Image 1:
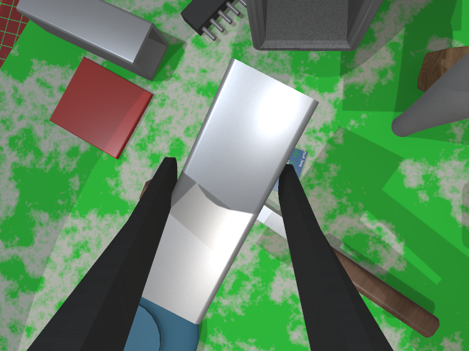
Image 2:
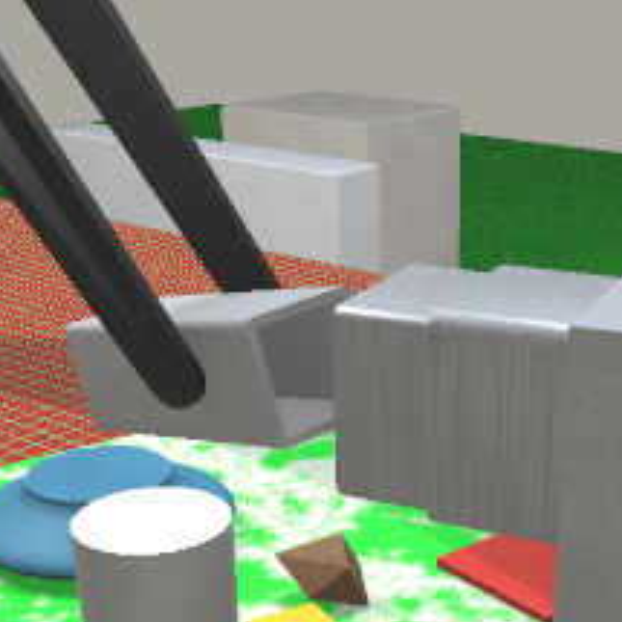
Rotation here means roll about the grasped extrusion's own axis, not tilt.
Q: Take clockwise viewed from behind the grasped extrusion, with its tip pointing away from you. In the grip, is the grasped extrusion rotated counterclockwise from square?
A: yes
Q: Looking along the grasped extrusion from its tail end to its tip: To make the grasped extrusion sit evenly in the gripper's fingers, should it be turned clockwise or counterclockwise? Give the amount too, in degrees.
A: 10.9° clockwise
